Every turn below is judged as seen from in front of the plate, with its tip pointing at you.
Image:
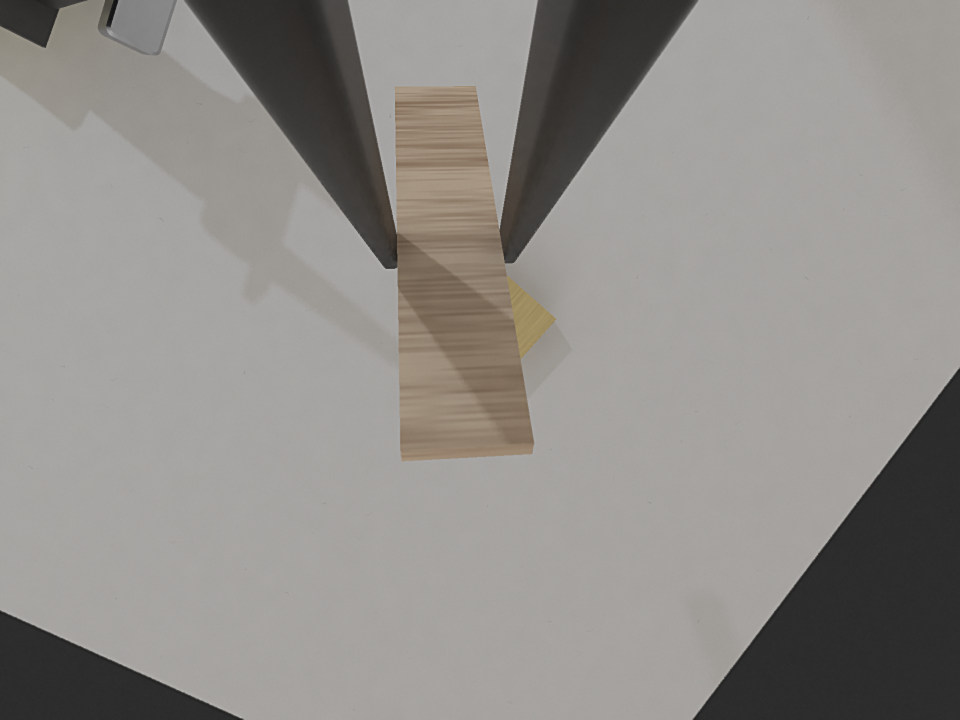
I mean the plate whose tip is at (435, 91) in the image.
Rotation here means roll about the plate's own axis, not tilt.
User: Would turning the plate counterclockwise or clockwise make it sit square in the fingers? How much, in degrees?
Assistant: clockwise, 2°
